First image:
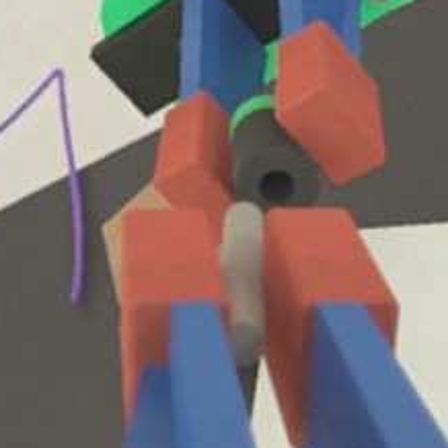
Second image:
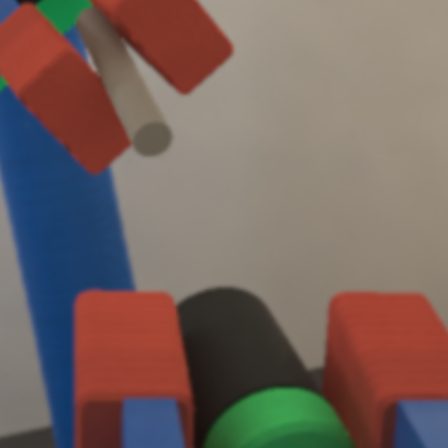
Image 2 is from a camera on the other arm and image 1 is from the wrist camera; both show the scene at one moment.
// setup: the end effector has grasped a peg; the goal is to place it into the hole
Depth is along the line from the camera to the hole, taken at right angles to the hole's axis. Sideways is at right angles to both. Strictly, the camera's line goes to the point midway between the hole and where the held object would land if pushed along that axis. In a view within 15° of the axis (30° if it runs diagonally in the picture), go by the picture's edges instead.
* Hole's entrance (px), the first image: x=277, y=186
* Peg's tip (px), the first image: x=244, y=220
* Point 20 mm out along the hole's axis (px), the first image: x=287, y=248
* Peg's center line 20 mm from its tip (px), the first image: x=242, y=285
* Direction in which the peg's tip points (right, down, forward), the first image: [0.17, -0.28, 0.94]
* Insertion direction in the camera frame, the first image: [0.10, -0.37, 0.92]
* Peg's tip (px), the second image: x=152, y=139
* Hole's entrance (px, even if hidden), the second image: x=213, y=338
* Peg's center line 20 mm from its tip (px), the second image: x=115, y=65
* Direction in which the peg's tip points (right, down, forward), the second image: [0.19, 0.53, -0.83]
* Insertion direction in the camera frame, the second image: [0.18, 0.43, -0.88]
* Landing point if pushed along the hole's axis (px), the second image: x=221, y=250
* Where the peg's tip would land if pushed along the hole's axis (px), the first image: x=235, y=137
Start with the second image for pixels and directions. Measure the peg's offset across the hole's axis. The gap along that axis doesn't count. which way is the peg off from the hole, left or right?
right
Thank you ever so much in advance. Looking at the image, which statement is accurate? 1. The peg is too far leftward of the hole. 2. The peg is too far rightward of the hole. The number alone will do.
2
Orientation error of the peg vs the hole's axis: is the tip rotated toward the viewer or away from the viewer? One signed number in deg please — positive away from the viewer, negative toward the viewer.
6
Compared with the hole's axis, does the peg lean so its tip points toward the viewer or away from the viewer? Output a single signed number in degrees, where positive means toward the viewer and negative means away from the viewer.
-6
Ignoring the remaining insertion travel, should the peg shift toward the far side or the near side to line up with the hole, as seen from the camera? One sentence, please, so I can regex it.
It should shift toward the far side.
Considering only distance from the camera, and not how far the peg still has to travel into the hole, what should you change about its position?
Move it farther from the camera
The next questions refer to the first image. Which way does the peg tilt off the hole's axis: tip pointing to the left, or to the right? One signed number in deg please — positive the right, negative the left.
3
